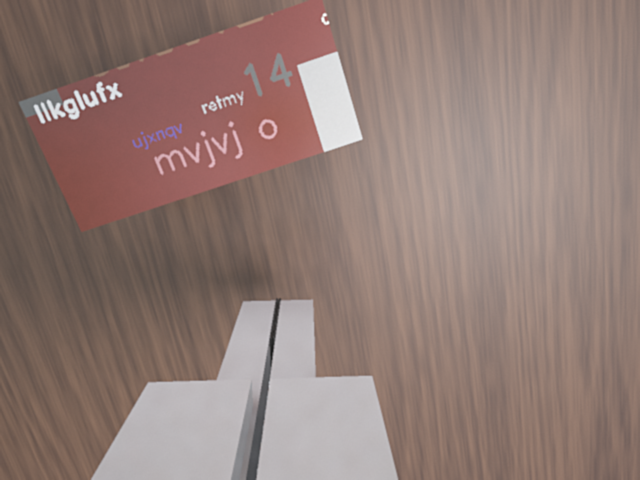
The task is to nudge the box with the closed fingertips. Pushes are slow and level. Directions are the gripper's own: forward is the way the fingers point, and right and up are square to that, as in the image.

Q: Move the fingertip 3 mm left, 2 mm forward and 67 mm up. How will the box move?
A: It slides, and turns counterclockwise by about 30° (seen from above).

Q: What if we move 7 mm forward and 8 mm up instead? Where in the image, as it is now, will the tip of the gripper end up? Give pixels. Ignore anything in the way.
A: [279, 285]

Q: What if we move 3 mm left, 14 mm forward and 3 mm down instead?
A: [272, 307]

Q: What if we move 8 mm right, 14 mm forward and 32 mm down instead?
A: [307, 377]

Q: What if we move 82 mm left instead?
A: [18, 324]

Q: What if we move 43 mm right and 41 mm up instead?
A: [422, 185]
